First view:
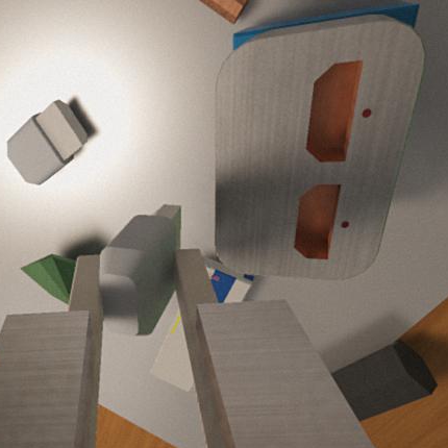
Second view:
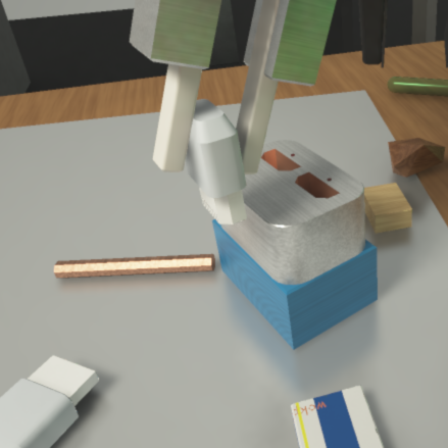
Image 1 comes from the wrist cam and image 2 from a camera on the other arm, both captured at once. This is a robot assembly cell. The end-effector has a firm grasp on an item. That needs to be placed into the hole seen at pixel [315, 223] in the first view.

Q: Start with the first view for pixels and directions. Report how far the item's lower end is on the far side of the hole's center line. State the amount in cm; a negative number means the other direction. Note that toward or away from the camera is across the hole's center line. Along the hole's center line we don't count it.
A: 1.51
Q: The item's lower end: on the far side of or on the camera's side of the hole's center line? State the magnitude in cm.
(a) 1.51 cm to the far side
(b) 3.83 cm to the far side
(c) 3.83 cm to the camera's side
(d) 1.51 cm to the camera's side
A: a
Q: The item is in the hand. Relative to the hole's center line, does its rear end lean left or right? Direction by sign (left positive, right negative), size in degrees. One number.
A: 1
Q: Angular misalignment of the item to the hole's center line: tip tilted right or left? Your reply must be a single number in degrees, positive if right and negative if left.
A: 1
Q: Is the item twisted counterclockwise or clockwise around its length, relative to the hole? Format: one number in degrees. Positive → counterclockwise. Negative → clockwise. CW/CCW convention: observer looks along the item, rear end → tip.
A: -3
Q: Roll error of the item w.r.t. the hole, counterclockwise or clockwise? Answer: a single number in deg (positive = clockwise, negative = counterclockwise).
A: 3
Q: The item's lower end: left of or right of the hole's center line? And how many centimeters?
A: Left, 4.10 cm
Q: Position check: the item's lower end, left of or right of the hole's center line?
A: Left
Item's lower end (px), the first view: [167, 237]
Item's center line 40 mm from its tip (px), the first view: [121, 302]
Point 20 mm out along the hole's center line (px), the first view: [313, 254]
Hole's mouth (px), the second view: [314, 186]
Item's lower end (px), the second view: [222, 209]
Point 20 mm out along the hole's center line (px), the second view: [311, 145]
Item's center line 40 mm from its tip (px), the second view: [202, 114]
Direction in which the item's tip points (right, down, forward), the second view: [0.04, 0.85, 0.52]
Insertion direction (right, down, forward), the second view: [0.02, 0.85, 0.52]
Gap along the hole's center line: 0.83 cm
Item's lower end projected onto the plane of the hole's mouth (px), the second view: [226, 227]
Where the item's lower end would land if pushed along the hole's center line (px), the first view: [173, 227]
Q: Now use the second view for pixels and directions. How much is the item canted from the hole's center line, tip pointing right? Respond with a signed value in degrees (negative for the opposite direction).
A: 1
